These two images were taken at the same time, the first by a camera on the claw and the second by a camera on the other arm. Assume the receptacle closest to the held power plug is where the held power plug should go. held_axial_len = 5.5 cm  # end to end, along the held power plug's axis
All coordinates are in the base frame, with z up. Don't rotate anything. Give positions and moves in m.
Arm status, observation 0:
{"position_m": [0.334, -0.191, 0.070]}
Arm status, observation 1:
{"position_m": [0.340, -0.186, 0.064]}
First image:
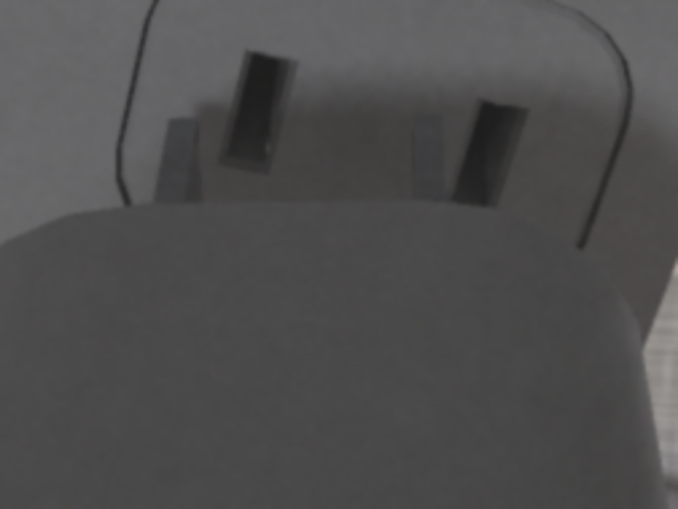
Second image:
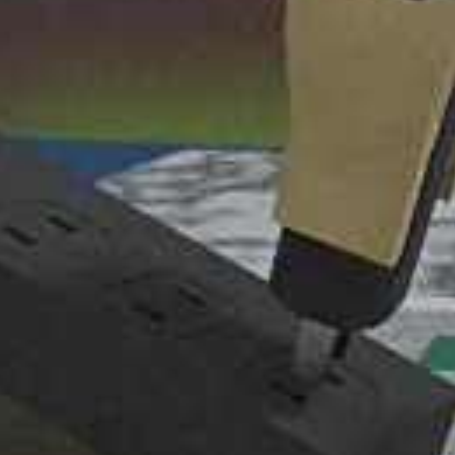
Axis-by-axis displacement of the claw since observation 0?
[0.006, 0.005, -0.006]
